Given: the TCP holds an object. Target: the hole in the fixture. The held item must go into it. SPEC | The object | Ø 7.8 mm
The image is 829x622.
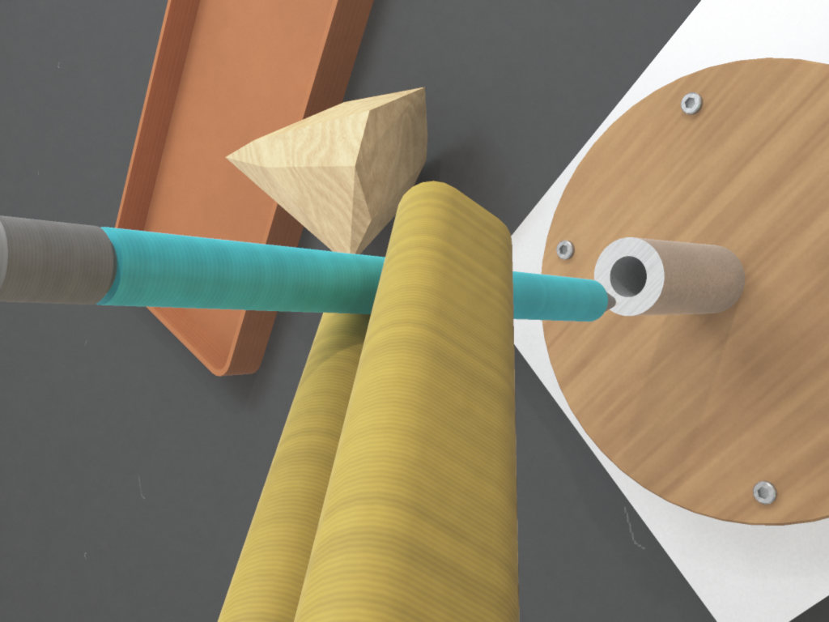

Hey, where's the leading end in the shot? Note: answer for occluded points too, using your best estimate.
(617, 302)

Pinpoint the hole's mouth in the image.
(628, 276)

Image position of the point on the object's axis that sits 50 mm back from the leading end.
(461, 291)

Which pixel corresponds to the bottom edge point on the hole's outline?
(627, 297)

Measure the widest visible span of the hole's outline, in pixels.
41 px

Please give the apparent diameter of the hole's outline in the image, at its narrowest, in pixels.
37 px

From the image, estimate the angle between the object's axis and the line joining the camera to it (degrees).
27 deg

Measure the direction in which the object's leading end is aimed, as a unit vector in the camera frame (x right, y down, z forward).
[0.65, 0.03, 0.76]

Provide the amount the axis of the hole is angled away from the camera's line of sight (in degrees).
30 deg

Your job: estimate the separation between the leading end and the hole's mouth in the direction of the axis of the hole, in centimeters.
0.9 cm

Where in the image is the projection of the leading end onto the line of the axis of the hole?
(605, 275)

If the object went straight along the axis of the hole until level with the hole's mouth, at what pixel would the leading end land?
(639, 302)

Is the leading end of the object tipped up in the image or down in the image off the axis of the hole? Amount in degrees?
down, 2 deg

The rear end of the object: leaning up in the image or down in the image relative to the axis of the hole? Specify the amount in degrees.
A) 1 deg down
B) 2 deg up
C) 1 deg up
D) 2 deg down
B

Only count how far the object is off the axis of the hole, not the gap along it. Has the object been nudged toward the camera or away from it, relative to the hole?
Toward it

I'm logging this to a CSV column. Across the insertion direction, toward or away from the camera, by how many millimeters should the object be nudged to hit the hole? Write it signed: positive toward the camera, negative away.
-3

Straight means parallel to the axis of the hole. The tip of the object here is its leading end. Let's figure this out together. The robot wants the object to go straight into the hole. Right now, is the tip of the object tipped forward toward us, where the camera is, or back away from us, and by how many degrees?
Back away from us, 3 degrees.

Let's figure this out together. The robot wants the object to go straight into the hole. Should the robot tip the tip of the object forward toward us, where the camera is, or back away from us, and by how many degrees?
Forward toward us, 3 degrees.
